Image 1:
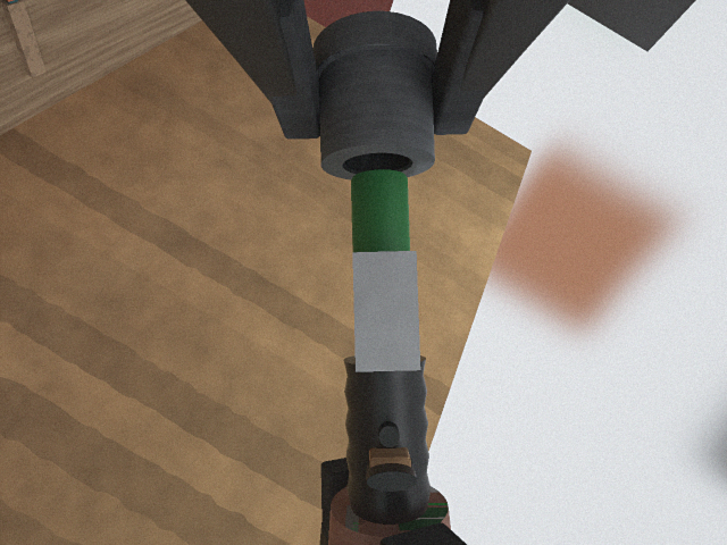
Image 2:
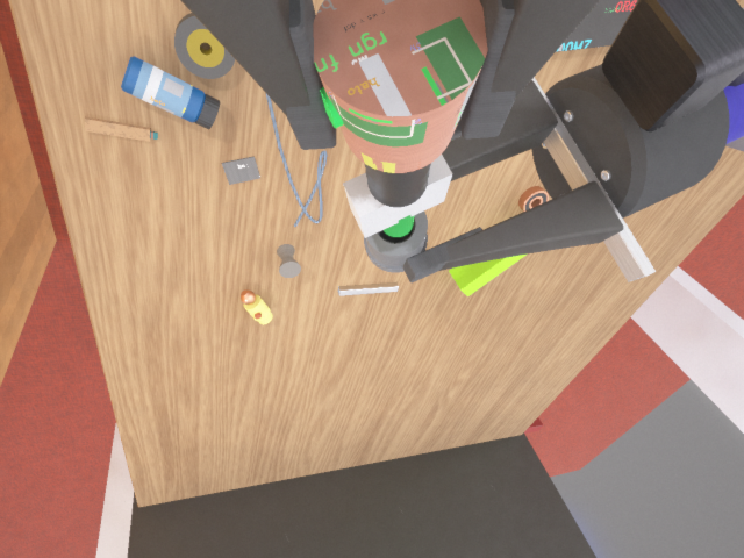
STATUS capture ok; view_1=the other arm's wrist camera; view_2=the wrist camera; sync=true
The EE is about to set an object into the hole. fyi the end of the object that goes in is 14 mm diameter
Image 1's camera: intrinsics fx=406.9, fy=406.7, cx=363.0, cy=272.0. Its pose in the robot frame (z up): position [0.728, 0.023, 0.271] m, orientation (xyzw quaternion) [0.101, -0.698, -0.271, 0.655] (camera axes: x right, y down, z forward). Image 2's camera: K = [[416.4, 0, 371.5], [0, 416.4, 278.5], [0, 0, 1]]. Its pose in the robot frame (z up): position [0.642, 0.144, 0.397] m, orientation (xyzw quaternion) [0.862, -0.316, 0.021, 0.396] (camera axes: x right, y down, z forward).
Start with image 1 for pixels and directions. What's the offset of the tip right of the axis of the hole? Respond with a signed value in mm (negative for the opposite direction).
0.3
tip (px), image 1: [379, 178]
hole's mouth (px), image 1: [377, 165]
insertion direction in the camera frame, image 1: [-0.03, -1.00, 0.06]
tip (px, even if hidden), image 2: [397, 222]
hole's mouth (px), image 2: [395, 224]
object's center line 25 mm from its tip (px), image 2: [397, 200]
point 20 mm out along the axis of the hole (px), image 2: [395, 208]
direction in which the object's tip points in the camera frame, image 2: [0.06, 0.18, 0.98]
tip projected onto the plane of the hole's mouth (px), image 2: [396, 224]
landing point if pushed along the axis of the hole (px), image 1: [378, 164]
